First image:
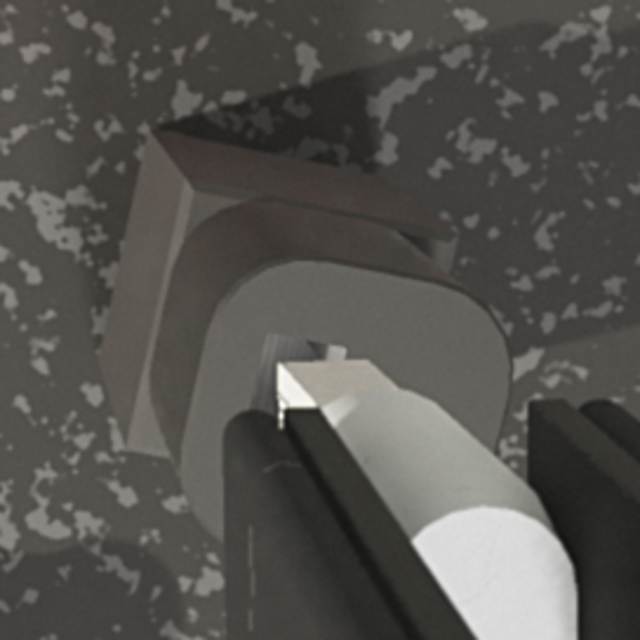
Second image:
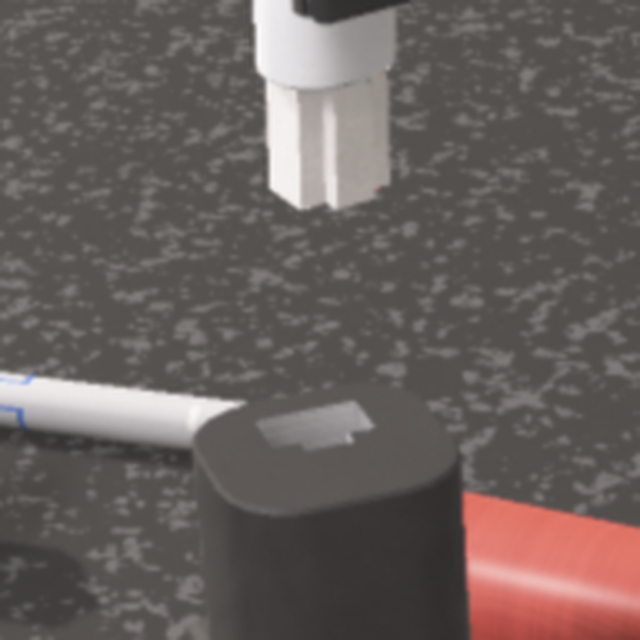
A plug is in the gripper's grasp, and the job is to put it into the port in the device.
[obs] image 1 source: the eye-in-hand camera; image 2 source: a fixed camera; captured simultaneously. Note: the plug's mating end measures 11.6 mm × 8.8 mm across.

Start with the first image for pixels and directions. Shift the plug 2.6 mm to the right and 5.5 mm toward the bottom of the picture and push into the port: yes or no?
No. Swing the plug's back end 3° to the left, pivoting on its tip. Twist it 13° clockwise, as seen from its back end. Then make that move, and slide it straight in.
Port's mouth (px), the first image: [291, 405]
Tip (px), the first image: [323, 436]
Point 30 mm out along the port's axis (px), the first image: [363, 519]
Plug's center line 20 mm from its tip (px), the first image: [398, 523]
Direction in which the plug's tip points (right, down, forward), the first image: [-0.04, -0.10, 0.99]
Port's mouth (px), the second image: [314, 424]
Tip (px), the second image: [330, 188]
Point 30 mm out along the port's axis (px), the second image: [297, 186]
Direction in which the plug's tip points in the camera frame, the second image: [0.04, 0.89, 0.45]
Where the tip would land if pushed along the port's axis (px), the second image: [344, 402]
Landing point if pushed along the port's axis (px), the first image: [263, 345]
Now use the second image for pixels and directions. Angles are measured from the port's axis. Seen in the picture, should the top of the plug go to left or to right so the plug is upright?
left
